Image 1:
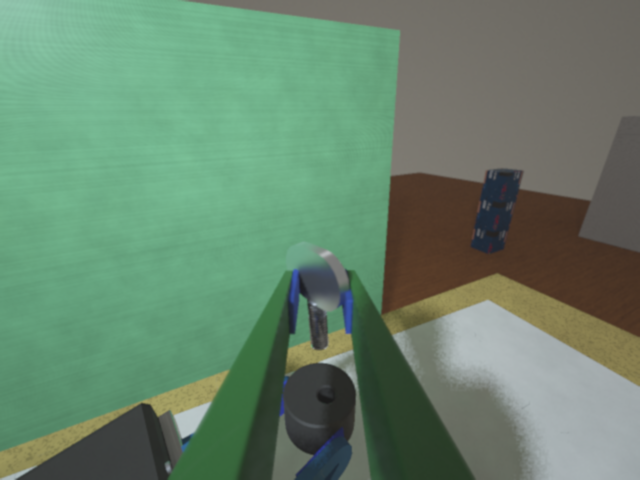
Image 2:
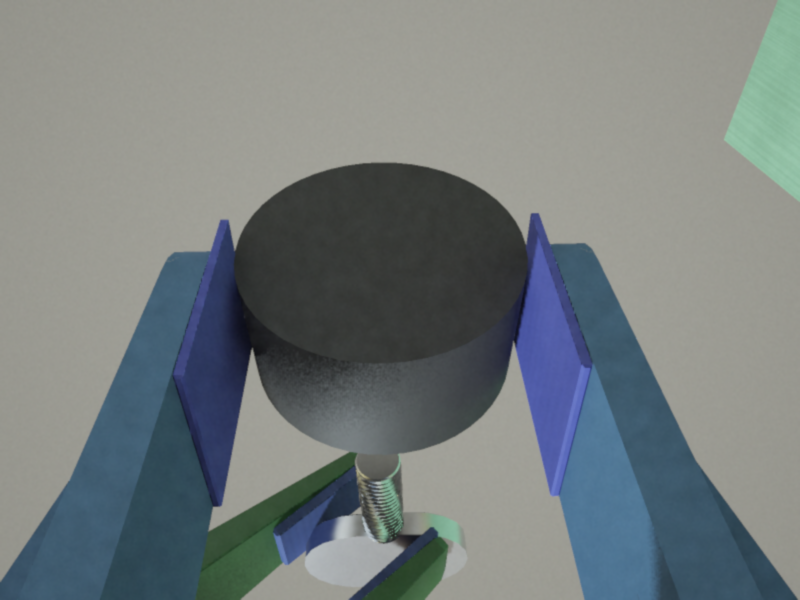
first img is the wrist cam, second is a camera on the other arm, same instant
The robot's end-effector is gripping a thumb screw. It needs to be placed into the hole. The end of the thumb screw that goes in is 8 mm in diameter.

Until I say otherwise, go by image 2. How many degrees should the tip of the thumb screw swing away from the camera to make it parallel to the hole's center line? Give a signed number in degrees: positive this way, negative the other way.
-2.4

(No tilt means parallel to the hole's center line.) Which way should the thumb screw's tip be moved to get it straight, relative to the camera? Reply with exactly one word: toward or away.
toward

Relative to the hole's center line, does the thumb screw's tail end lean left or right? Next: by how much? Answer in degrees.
1.5° right

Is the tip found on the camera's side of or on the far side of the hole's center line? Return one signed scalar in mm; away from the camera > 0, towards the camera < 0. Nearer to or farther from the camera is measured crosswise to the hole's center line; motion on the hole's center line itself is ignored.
-2

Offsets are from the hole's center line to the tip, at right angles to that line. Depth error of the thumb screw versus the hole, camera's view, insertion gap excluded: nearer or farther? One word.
nearer

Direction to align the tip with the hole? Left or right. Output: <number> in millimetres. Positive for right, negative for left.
-2

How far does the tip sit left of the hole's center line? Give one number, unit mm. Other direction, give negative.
-2
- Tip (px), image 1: [319, 344]
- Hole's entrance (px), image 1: [326, 394]
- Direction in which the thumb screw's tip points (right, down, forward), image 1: [0.05, 0.93, 0.36]
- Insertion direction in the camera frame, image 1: [0.01, 0.93, 0.36]
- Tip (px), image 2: [377, 460]
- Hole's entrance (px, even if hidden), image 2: [356, 342]
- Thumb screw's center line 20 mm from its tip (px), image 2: [383, 517]
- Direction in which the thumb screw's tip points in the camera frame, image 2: [-0.03, -0.71, -0.70]
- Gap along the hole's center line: 29 mm
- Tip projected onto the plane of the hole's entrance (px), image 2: [373, 352]
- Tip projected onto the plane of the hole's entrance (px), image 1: [320, 393]
